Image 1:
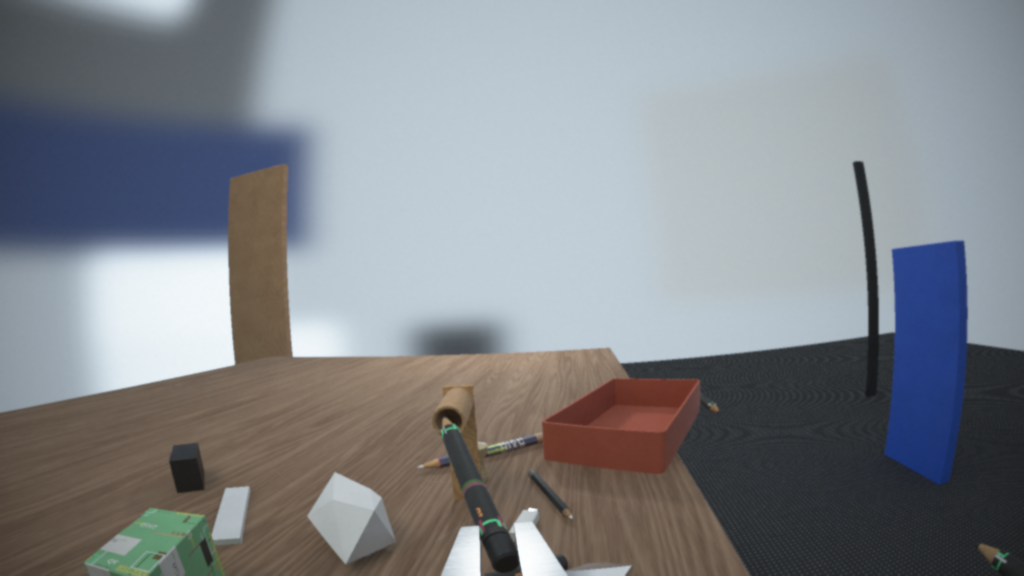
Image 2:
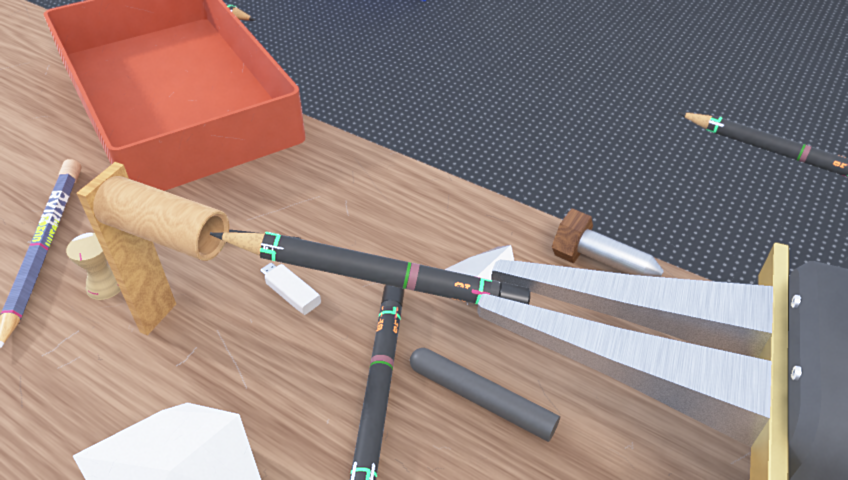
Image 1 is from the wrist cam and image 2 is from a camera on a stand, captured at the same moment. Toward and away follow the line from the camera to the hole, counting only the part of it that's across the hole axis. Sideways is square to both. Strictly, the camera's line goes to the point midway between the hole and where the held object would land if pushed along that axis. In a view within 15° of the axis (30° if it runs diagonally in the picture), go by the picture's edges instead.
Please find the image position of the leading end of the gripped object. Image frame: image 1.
(443, 416)
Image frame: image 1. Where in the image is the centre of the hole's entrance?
(448, 422)
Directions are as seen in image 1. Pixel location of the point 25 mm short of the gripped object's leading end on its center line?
(450, 434)
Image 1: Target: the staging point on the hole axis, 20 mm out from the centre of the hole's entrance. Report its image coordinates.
(443, 431)
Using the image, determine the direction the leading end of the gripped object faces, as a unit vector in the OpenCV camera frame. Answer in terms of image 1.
[-0.31, -0.14, 0.94]
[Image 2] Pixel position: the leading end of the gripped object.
(210, 233)
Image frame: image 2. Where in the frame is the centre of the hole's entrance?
(213, 236)
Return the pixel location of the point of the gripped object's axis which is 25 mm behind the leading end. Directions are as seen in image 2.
(269, 246)
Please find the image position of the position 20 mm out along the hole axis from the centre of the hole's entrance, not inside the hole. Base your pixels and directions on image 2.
(253, 250)
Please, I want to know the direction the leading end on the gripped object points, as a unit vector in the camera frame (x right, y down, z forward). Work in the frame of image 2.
[-0.98, -0.21, -0.04]
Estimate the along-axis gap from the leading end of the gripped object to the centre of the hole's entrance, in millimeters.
1.4
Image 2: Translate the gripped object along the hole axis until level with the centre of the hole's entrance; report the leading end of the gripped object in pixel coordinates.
(207, 232)
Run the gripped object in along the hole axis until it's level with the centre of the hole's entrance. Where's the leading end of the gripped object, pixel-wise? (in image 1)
(444, 415)
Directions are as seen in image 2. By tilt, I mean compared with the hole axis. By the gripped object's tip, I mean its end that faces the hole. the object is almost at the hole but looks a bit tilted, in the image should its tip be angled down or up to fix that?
its tip should be angled up.
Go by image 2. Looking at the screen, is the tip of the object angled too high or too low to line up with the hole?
Too low
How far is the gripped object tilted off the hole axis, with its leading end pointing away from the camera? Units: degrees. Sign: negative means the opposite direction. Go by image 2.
-19
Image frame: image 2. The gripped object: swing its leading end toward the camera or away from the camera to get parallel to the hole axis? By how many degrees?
19° away
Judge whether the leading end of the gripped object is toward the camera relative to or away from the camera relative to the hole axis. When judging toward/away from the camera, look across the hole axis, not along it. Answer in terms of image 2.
toward
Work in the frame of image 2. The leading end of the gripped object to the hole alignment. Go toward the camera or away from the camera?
away
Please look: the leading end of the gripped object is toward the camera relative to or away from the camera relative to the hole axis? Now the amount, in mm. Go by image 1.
2.5 mm toward
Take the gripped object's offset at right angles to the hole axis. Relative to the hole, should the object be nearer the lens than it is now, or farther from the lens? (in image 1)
Farther
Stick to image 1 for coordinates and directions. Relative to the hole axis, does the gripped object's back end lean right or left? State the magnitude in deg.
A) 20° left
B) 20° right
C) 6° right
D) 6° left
B
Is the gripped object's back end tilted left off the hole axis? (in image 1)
no
